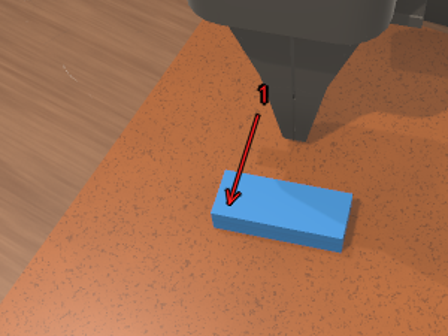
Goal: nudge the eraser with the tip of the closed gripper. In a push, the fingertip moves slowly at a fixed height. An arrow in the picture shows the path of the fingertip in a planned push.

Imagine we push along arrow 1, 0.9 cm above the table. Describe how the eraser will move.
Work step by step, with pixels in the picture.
The push goes from (257, 115) to (229, 203).
In the picture, it goes mostly down.
The center of mass is at (282, 210).
The push's line passes left of the center of mass.
Pushing down, left of the center of mass, turns it counterclockwise.
Answer: It slides, and turns counterclockwise by about 25° (seen from above).
